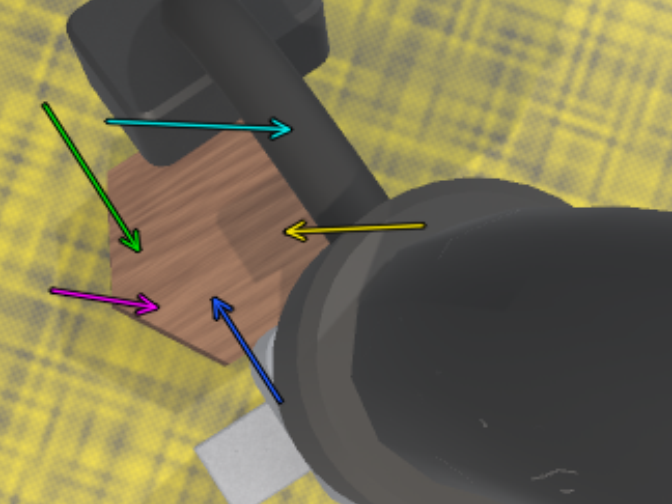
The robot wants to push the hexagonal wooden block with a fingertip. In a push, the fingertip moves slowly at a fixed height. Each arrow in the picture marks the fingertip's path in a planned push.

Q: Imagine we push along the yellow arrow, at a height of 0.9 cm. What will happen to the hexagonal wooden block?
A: It slides along with almost no turn.
